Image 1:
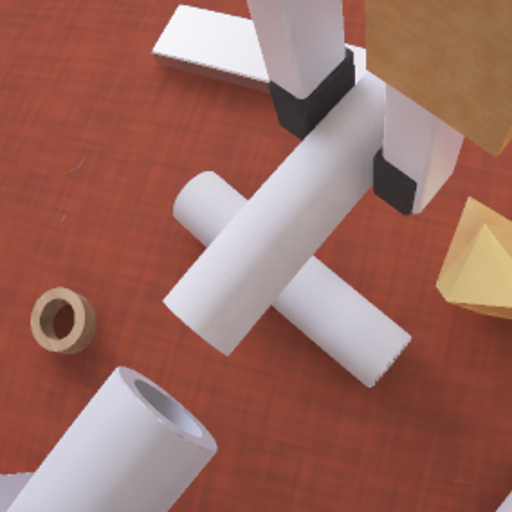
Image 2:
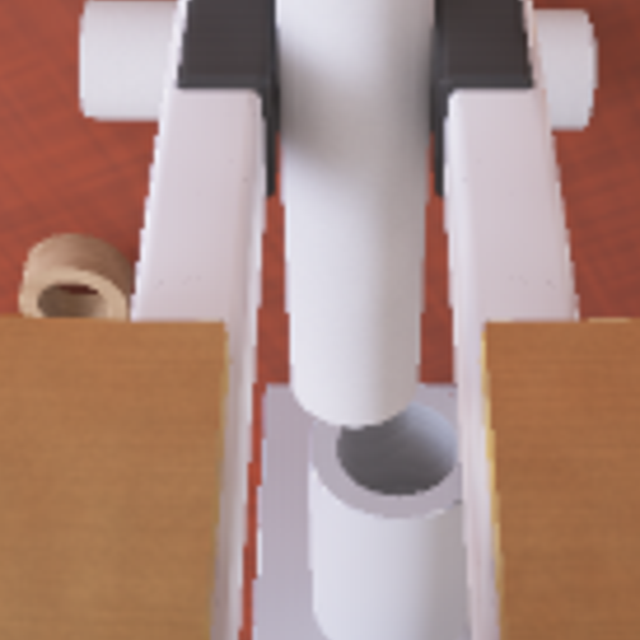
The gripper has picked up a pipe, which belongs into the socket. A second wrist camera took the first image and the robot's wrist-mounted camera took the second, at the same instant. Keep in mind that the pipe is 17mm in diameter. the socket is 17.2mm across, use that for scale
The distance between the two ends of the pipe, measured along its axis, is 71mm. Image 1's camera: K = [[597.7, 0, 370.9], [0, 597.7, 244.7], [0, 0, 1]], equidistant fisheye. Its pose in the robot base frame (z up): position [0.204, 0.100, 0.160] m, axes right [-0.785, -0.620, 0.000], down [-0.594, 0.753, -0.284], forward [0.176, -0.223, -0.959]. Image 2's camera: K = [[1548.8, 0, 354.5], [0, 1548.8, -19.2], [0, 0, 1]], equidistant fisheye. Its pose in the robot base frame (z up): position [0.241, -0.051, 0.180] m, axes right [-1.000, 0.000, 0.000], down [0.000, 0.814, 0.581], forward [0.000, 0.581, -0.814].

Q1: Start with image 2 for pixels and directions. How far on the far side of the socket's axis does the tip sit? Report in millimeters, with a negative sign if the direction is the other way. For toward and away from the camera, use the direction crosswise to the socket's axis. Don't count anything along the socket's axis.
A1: 0
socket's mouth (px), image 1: (168, 407)
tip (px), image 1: (195, 328)
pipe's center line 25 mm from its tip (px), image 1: (276, 233)
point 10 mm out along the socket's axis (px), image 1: (199, 369)
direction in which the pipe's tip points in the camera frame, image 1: [-0.62, 0.75, -0.22]
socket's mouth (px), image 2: (397, 447)
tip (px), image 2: (355, 377)
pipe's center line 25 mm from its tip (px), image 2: (355, 246)
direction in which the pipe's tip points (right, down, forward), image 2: [0.00, 0.81, 0.58]
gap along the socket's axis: 16 mm
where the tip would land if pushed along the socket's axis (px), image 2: (355, 447)
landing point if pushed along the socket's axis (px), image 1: (146, 387)
